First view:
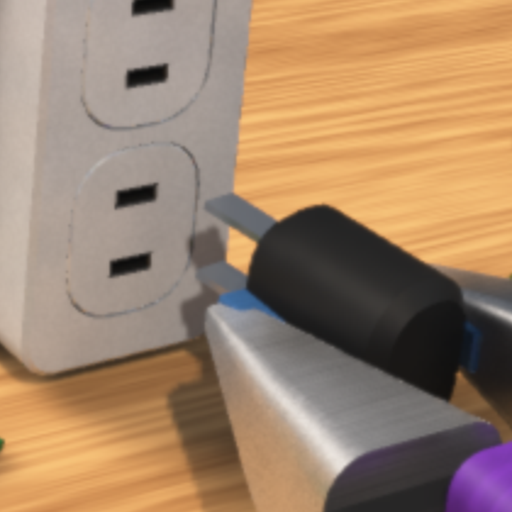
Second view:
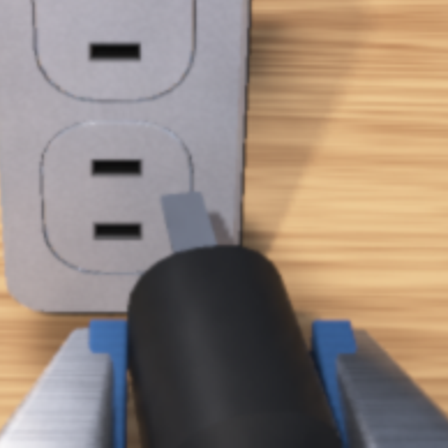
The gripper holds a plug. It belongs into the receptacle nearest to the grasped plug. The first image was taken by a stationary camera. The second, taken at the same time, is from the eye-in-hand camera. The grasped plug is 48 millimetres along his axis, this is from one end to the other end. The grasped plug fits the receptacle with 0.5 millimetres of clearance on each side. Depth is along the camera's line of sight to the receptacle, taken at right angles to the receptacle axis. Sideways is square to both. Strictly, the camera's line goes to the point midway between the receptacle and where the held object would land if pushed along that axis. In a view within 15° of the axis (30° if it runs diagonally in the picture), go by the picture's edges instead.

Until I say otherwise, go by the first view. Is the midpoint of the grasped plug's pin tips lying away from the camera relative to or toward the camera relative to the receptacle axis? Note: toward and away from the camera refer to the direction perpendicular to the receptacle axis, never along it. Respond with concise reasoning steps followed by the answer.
The first view: leading end at (212, 233), receptacle at (133, 230)
The second view: leading end at (179, 227), receptacle at (117, 200)
Let g be the gap along the axis, d the offset away from the first view's camera, and s the offset downward in the first view
s ≈ -7.8 mm
In the first view it looks 10.5 mm out along the axis: 0.67 g + 0.74 d + 0.01 s = 10.5
In the second view it looks 10.0 mm across the axis (right is positive): 0.78 d - 0.62 s = 10.0
Solving: g = 8.5 mm, d = 6.6 mm
So: away
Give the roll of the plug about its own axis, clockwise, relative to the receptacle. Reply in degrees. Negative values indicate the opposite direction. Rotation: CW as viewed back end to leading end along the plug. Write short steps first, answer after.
Across its leading end, its midline runs from (207, 271) to (217, 195)
Matched to the receptacle, that would run from (207, 271) to (217, 195)
So it's rolled about 0°
So: 0
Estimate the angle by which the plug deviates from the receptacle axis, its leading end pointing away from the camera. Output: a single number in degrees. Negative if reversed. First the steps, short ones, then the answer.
If it were straight, the plug would be seen about 44° from end-on
It's seen about 52° from end-on
Its back end leans 52 - 44 = 8° away from the camera, so its leading end points toward the camera
So: -8
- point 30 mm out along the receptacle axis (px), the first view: (233, 313)
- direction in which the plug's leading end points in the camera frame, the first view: [-0.64, -0.31, 0.71]
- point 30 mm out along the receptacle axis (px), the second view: (110, 342)
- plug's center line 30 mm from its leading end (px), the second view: (221, 389)
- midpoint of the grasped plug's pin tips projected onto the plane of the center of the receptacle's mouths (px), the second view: (178, 193)
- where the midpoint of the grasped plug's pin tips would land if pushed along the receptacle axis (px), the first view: (185, 212)
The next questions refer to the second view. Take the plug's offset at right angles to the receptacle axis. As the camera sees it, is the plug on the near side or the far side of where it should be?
the near side
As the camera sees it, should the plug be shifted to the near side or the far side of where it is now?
the far side
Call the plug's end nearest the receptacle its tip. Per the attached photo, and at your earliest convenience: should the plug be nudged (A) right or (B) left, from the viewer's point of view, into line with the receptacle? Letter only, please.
B
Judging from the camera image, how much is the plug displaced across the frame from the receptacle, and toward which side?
10.1 mm toward the right
